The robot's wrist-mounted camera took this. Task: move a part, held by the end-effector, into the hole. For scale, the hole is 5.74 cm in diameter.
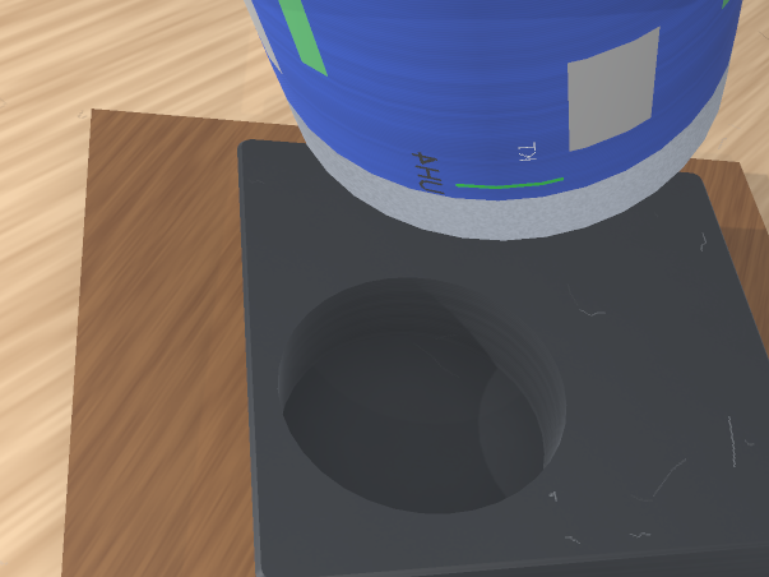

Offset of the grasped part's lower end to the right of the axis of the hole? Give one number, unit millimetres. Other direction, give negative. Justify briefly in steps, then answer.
Bottom at (508,65), hole at (428,387)
Gap along the axis ≈ 75.1 mm
Pushed straight in, it lands at (433,395)
Its miss has a component of 6.2 px right
Scale that way ≈ 5.08 px/mm
Offset = 6.2 / 5.08 = 1.2 mm
Answer: 1.2
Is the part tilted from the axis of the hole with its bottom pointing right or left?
right
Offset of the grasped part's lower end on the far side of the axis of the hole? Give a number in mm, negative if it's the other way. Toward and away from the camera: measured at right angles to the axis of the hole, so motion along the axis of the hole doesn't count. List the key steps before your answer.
Bottom at (508,65), hole at (428,387)
Gap along the axis ≈ 75.1 mm
Pushed straight in, it lands at (433,395)
Its miss has a component of 7.2 px to the near side
Scale that way ≈ 4.05 px/mm
Offset = 7.2 / 4.05 = 1.8 mm
Answer: -1.8
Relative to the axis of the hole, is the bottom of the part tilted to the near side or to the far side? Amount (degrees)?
13 degrees to the far side
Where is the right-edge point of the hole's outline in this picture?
(565,419)
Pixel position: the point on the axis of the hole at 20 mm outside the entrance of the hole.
(442,323)
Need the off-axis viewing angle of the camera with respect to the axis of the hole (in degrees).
36
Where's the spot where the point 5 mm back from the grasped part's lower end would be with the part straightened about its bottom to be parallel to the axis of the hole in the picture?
(516,30)
